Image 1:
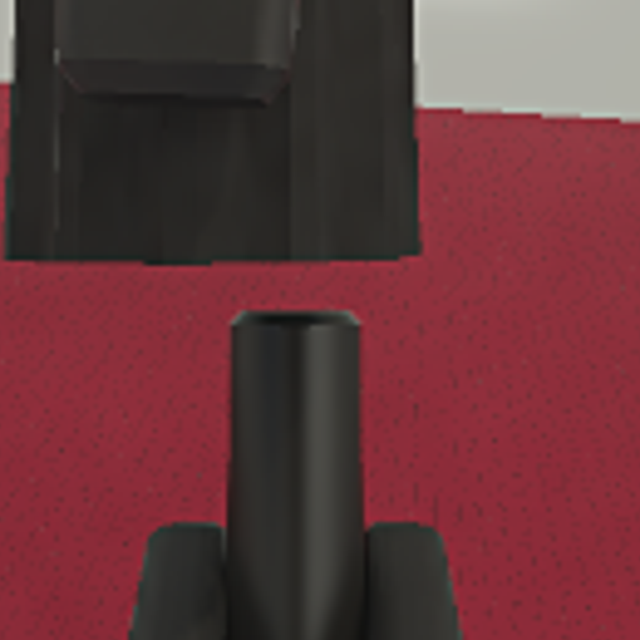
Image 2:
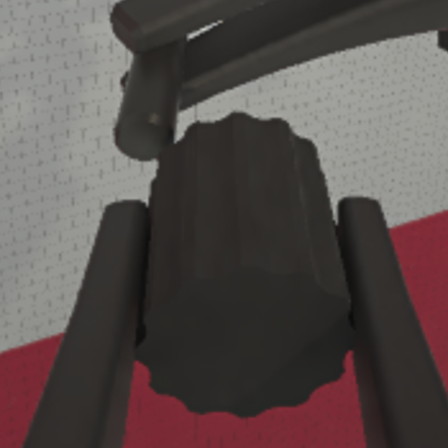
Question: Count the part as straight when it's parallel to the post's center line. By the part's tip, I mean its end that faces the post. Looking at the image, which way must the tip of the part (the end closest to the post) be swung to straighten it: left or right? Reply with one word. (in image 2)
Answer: right
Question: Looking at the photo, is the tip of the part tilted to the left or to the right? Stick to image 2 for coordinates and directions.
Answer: To the left.
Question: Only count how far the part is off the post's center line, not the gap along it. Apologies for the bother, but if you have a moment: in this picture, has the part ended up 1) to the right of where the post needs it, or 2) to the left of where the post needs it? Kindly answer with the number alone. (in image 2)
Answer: 1
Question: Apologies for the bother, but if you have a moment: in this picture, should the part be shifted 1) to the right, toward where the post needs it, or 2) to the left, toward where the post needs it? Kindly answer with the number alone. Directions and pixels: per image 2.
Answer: 2
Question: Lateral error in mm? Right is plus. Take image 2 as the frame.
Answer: 13.8 mm
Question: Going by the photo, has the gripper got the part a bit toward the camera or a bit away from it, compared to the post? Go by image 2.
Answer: A bit away from the camera, 2.6 mm.
